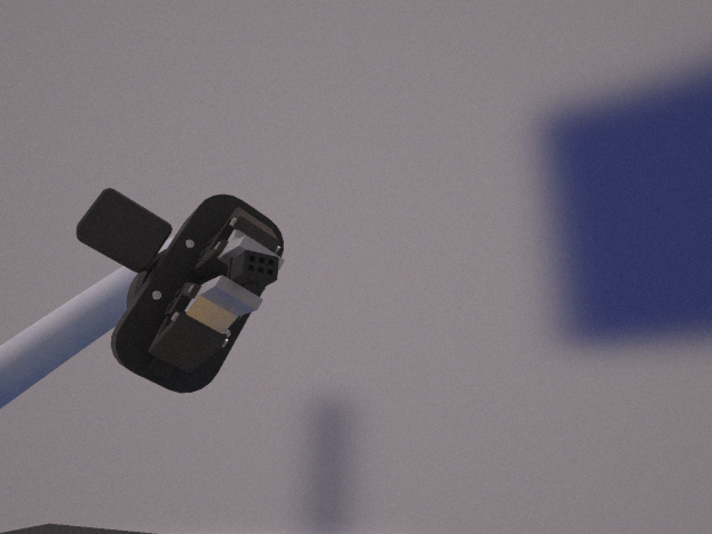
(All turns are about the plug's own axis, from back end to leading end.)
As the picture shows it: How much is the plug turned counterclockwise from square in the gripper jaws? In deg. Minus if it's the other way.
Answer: 21
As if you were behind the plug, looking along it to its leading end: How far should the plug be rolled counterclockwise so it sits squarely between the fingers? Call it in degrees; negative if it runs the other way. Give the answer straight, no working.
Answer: 21
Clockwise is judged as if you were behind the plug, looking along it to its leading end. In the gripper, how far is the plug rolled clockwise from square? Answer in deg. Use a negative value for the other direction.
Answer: 21
